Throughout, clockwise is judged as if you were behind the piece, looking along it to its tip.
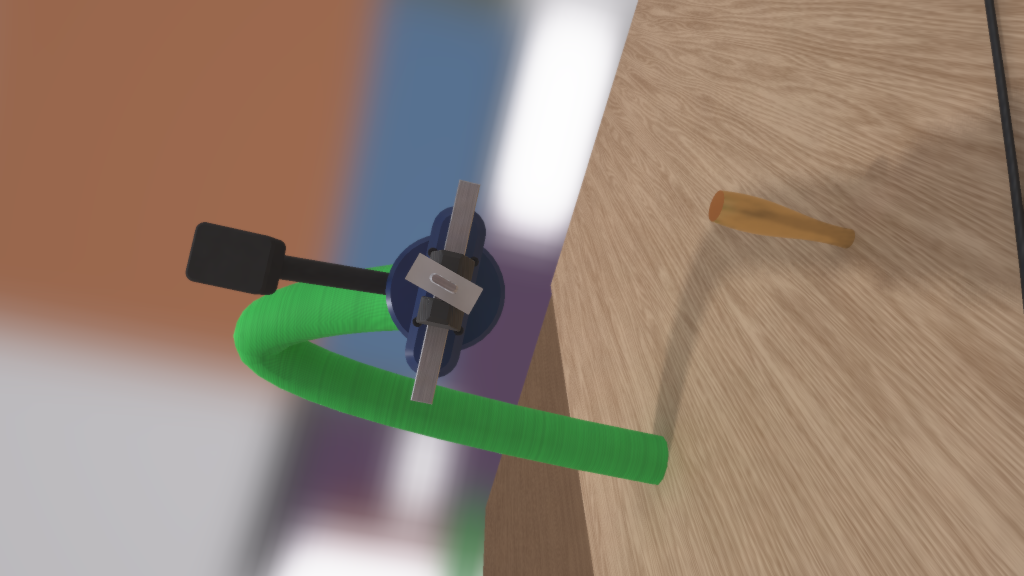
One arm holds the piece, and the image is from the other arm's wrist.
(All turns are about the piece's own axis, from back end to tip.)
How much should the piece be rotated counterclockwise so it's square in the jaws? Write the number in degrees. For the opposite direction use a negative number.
-17
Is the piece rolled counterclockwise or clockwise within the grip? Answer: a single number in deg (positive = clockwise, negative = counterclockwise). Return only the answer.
-17
